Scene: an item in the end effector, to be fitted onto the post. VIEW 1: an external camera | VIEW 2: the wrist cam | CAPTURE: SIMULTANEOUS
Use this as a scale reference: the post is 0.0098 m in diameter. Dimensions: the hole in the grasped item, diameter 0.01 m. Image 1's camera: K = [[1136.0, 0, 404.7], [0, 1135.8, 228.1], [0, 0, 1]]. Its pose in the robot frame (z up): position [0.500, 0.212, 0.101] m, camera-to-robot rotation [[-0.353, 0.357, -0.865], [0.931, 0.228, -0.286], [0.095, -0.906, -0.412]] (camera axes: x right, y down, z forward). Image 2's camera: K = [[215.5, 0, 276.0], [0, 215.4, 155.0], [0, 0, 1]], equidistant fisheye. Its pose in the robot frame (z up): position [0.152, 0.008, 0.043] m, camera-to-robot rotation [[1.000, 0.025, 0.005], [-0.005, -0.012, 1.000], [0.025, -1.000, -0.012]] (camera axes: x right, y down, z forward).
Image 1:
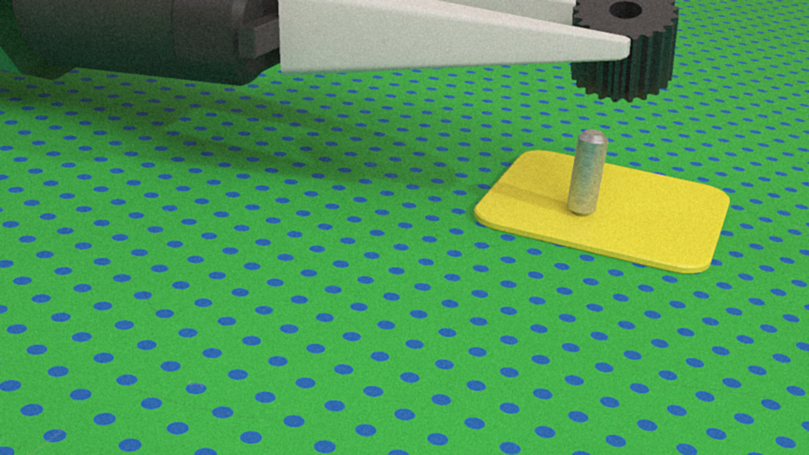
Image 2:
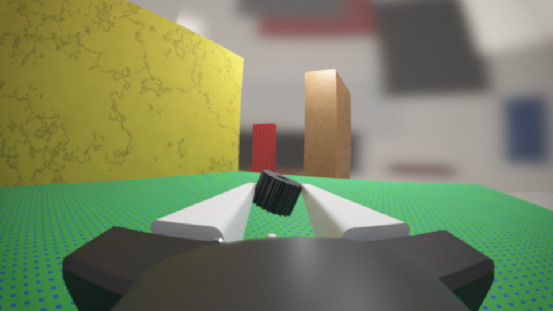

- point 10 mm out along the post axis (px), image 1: x=599, y=103
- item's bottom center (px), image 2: x=271, y=206
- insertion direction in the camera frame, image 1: [-0.09, 0.91, 0.41]
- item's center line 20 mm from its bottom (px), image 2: x=281, y=181
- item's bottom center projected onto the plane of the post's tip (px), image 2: x=270, y=232
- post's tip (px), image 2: x=272, y=235
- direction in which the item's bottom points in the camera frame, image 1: [0.07, 0.73, 0.68]
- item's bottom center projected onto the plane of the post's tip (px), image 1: x=609, y=134
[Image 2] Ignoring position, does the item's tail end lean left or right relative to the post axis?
right
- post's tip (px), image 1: x=594, y=132
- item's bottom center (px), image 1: x=621, y=72
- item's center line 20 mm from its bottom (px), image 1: x=625, y=18
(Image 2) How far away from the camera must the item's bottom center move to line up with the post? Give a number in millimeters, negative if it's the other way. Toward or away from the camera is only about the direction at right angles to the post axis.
-4.9
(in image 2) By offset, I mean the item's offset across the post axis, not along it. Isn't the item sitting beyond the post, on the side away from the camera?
Yes
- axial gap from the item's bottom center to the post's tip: 20.7 mm
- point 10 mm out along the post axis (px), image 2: x=272, y=222
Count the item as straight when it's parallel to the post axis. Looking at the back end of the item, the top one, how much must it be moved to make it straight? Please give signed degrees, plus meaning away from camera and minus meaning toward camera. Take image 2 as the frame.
+2°
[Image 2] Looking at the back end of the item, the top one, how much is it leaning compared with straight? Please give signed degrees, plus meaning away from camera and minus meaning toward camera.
-2°
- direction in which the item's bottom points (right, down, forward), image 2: [-0.37, 0.93, 0.05]
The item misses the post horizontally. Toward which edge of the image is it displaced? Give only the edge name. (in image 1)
right
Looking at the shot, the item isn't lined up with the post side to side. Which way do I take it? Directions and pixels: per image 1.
Left
